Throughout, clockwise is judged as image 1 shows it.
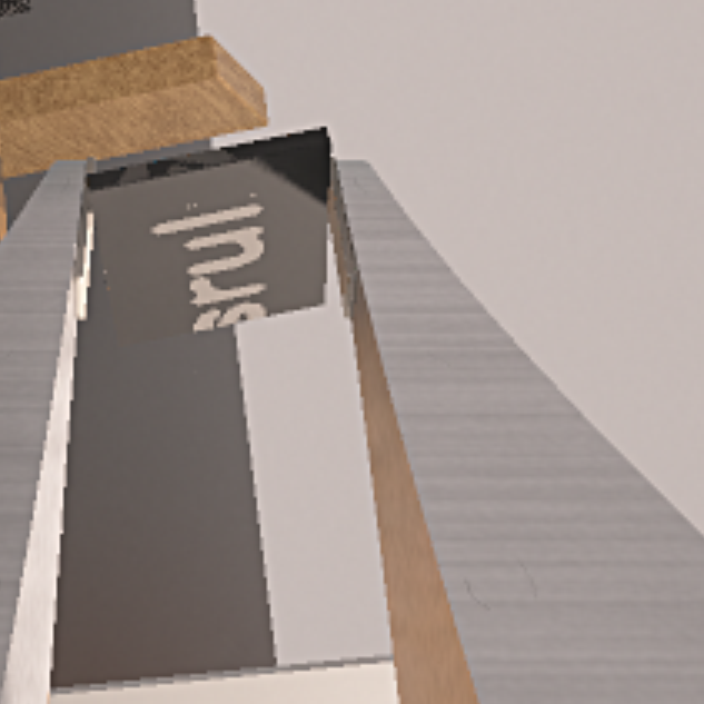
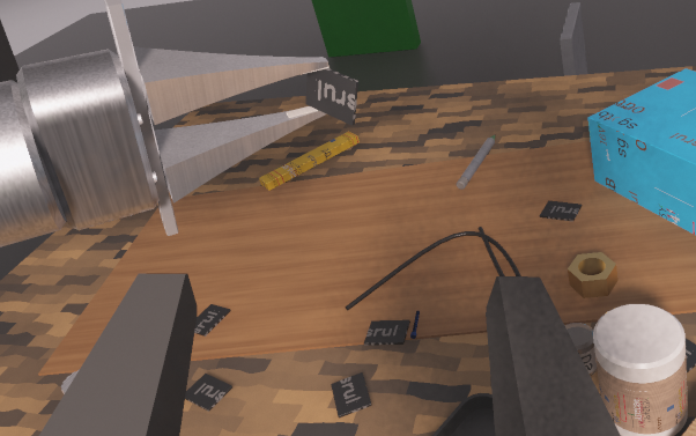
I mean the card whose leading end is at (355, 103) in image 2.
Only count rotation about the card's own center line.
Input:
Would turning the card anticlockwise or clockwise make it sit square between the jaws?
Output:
clockwise
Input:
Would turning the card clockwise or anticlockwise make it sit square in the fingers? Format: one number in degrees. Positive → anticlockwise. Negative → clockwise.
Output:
-11
